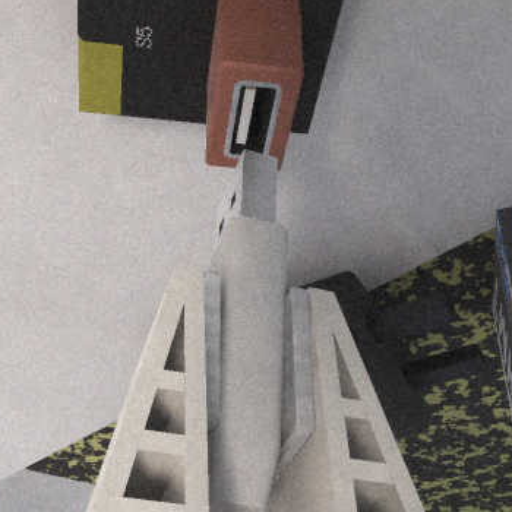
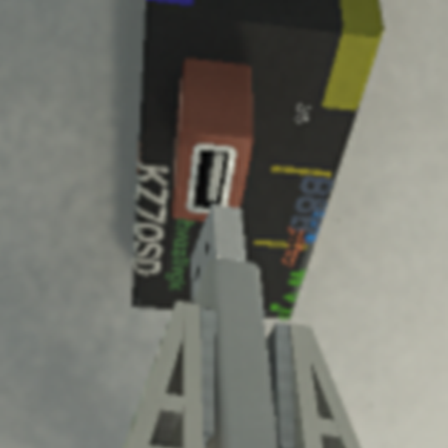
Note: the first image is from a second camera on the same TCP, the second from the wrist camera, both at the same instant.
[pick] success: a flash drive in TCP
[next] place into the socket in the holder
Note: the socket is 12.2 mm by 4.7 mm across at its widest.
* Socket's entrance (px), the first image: (252, 122)
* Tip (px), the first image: (246, 183)
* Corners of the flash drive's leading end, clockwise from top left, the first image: (243, 147), (278, 156), (249, 216), (217, 208)
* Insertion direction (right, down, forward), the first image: [0.00, -0.85, 0.53]
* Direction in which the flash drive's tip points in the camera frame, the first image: [0.06, -0.86, 0.51]
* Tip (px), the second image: (215, 234)
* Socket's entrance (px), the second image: (210, 180)
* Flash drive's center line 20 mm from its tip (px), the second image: (222, 341)
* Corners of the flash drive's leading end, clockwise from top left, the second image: (211, 202), (241, 208), (218, 264), (190, 259)
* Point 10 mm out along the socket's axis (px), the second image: (209, 227)
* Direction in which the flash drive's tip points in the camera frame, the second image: [-0.06, -0.84, 0.54]
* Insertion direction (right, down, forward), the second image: [0.00, -0.85, 0.53]
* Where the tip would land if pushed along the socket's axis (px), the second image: (215, 181)
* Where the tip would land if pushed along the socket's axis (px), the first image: (246, 121)
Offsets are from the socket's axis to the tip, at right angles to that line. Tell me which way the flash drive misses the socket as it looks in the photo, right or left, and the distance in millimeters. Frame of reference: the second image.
Right, 0.8 millimeters
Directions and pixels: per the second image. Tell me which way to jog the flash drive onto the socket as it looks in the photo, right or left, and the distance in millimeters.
Left, 0.8 millimeters
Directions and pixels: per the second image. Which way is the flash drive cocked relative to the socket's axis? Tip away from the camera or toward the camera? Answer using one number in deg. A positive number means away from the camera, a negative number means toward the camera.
1.3
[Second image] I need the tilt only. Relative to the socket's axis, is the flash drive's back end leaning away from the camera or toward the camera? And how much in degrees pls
1.3° toward
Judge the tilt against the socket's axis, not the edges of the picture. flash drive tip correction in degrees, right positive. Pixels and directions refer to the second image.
3.3
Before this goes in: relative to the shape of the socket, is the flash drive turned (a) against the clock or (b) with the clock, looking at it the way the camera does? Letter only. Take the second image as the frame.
b
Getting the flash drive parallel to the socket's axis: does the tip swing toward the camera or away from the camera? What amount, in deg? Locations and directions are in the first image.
1.2° away
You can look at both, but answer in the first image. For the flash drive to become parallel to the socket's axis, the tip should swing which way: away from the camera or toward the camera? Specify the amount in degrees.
1.2° away
